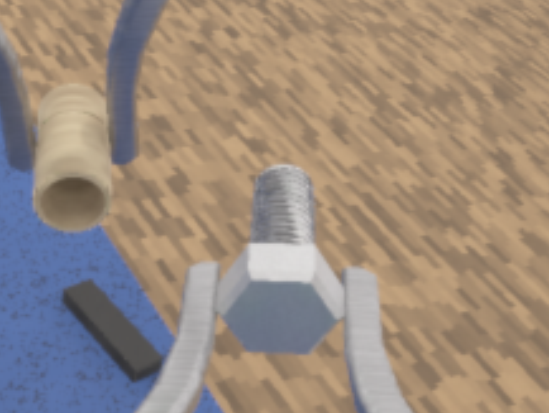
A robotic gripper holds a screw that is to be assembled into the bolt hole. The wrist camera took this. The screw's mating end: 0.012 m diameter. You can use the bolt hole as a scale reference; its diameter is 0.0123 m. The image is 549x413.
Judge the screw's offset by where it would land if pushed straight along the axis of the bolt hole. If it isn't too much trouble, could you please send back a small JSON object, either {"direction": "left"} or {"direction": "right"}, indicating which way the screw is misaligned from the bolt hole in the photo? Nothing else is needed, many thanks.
{"direction": "right"}
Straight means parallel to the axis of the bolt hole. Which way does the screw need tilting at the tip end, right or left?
Left
